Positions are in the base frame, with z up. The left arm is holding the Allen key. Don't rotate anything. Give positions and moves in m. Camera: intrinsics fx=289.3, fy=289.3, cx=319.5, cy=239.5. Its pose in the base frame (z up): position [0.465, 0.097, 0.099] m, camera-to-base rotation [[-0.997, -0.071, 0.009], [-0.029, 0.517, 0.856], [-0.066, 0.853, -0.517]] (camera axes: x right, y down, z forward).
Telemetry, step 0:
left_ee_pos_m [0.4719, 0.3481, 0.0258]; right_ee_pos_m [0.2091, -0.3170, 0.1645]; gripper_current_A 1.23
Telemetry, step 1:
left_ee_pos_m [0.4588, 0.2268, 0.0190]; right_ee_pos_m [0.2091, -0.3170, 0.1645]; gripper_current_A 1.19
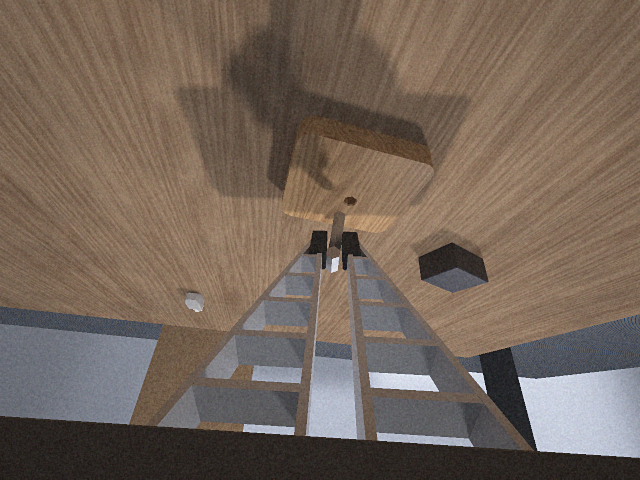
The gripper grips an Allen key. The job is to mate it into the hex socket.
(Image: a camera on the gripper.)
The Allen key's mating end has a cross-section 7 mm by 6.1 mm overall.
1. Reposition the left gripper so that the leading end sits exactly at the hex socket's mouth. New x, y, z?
[0.4532, 0.2279, 0.0083]
